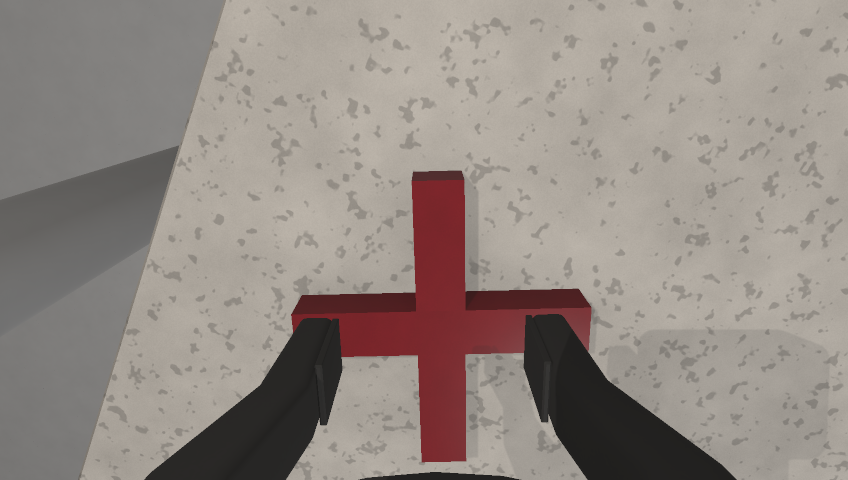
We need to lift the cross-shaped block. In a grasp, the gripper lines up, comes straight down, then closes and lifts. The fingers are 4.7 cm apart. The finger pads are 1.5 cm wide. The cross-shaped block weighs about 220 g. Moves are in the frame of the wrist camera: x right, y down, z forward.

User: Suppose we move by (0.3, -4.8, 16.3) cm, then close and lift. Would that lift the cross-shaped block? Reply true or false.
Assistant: true

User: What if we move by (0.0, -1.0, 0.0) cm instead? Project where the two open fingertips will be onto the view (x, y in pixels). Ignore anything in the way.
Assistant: (340, 303) and (524, 300)

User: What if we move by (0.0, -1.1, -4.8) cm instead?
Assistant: (297, 332) and (576, 328)

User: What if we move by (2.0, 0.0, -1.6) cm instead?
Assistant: (417, 357) and (624, 354)

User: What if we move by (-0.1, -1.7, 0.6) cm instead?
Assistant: (339, 275) and (515, 272)

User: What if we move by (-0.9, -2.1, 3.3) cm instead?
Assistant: (327, 259) and (475, 256)

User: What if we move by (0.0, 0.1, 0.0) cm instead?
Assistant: (340, 349) and (524, 346)
